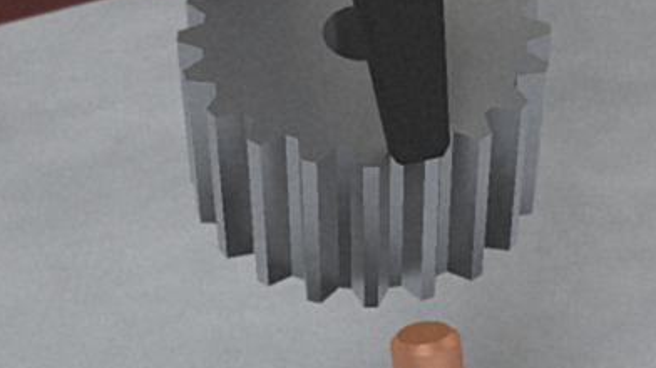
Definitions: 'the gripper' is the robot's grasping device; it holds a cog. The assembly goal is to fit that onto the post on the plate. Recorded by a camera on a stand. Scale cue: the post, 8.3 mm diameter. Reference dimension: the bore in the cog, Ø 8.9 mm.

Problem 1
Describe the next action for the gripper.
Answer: Swing the cog's rear end 6° left and 27° to the far side, pivoting on its bottom. Move the cog 4.2 mm right and 2.1 mm to the near side. Then guide it straight on.

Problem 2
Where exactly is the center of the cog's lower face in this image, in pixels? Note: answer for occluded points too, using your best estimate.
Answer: (365, 174)

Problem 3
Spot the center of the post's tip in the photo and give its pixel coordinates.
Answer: (423, 332)

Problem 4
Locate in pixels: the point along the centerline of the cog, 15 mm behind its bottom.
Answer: (364, 78)

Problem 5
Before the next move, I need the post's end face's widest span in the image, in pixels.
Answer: 55 px

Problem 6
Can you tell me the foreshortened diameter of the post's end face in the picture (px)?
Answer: 23 px

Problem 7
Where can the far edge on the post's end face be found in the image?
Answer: (422, 321)

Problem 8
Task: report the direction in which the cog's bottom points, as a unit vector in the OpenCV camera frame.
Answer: [-0.02, 0.68, 0.73]

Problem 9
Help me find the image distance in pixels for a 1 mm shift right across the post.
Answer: 8.6

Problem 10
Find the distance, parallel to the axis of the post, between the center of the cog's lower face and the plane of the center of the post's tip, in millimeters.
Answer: 19.7 mm

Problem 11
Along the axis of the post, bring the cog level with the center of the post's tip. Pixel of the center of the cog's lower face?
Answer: (386, 330)

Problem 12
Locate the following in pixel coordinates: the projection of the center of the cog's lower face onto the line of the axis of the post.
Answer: (403, 175)
